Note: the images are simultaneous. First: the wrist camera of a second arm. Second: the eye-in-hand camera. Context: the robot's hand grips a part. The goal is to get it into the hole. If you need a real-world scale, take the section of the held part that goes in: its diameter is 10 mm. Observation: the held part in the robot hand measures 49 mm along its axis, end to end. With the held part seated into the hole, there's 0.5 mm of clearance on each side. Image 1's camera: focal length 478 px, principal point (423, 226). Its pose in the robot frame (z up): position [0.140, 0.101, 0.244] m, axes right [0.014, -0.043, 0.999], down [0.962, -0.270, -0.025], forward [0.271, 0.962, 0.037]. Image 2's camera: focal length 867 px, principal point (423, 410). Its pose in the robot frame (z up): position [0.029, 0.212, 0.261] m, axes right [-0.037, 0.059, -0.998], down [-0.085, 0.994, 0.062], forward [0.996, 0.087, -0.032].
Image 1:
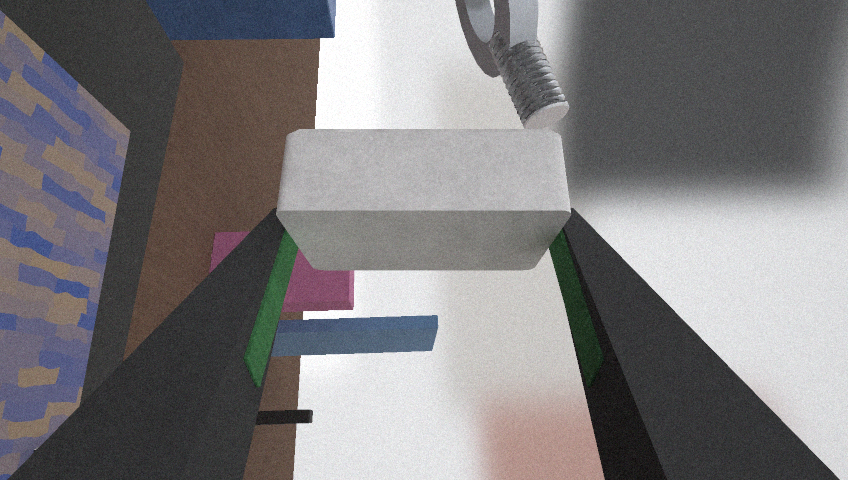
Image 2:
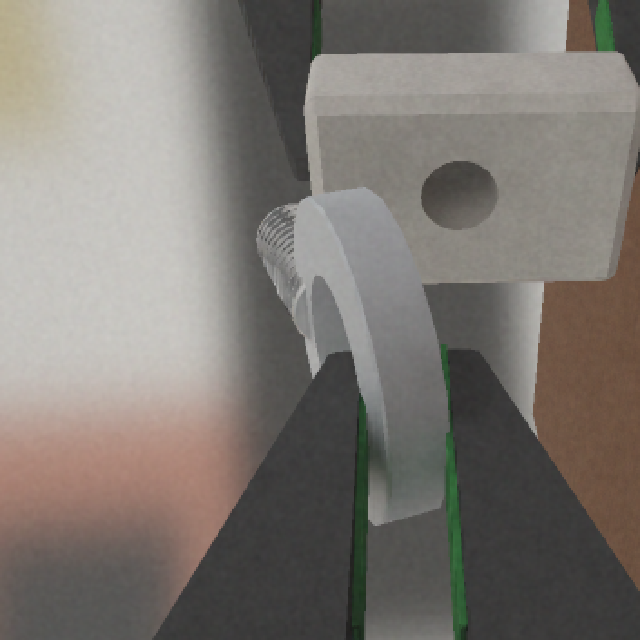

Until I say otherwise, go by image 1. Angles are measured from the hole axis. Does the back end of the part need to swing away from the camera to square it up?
Yes

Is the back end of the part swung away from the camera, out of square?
No

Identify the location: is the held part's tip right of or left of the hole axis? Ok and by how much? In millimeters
22 mm right

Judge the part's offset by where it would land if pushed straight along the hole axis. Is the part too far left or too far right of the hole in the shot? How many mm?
Right, 22 mm

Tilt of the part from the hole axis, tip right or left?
right

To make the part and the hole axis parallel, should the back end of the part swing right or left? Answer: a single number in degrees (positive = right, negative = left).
17.3
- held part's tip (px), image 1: (546, 118)
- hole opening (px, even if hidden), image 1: (433, 165)
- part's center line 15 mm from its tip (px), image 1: (518, 57)
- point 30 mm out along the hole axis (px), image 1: (432, 44)
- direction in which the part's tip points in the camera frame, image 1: [0.32, 0.91, -0.25]
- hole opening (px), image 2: (459, 196)
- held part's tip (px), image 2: (292, 237)
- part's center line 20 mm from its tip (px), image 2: (333, 307)
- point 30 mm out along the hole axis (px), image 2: (474, 327)
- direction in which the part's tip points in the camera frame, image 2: [-0.35, -0.55, 0.76]
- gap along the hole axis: 11 mm
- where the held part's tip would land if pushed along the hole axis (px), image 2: (298, 196)
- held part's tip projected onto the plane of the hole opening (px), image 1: (552, 164)
